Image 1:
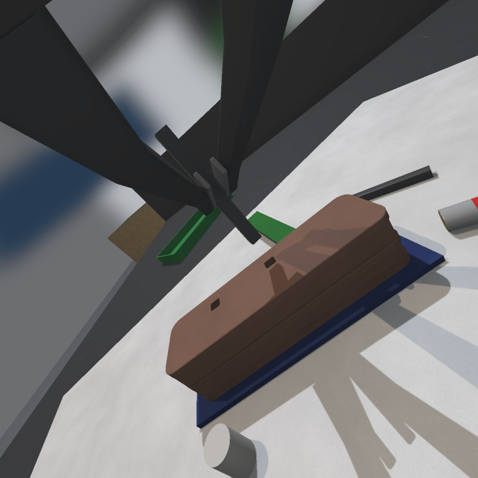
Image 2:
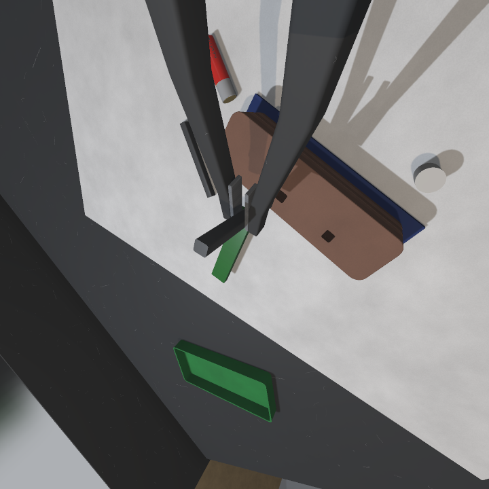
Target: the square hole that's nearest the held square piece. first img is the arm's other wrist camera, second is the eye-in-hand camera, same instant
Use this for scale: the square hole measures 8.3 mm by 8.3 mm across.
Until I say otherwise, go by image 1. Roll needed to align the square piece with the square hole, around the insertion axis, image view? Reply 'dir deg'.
cw 14
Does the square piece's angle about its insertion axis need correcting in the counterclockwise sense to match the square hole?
No.
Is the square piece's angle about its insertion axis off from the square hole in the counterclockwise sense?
Yes.
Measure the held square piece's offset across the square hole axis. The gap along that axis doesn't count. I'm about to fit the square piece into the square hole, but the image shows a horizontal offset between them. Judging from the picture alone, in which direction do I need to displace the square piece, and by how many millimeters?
Left, 2.7 mm.
